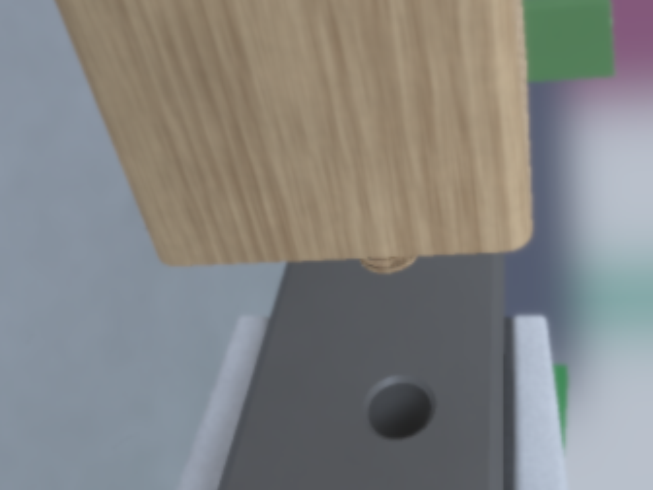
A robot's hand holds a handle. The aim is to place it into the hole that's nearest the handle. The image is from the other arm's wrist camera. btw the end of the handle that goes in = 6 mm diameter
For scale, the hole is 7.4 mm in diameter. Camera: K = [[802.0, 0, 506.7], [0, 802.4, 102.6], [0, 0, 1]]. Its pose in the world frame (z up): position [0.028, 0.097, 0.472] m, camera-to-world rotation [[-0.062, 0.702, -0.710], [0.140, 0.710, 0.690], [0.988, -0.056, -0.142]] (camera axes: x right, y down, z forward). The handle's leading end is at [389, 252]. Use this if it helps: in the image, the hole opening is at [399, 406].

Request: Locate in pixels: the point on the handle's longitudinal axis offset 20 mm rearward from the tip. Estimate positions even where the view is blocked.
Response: [354, 76]
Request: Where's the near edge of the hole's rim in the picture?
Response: [402, 434]
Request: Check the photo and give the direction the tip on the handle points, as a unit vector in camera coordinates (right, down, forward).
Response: [0.06, 0.82, 0.57]
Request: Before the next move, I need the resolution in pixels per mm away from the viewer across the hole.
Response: 7.5
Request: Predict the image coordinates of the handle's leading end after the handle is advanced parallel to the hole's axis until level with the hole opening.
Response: [409, 417]
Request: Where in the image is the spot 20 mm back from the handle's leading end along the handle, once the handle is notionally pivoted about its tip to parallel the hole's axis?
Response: [368, 77]
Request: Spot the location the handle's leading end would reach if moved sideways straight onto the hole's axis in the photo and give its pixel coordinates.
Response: [377, 241]
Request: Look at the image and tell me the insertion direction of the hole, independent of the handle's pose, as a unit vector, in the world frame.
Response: [0.16, 0.98, -0.13]
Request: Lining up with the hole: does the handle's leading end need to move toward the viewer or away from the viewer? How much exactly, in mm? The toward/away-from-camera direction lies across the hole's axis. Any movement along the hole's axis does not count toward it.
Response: away, 1.7 mm
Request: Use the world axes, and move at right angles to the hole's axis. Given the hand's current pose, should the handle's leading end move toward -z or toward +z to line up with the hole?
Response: -z
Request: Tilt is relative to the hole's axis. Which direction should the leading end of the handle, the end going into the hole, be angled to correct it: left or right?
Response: left
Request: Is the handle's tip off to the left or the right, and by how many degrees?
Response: The right, 3.3°
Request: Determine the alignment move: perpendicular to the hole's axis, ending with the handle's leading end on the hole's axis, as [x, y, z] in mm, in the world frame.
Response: [-1.4, 0.0, -1.5]
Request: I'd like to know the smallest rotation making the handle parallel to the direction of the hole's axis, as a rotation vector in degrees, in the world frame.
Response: [-4, 1, 0]
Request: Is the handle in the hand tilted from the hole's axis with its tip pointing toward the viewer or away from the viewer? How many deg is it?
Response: toward, 1.4 degrees
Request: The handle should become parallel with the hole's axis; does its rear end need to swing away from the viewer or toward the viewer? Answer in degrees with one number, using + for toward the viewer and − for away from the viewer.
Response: 1.4
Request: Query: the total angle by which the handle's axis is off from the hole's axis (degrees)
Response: 3.6 degrees
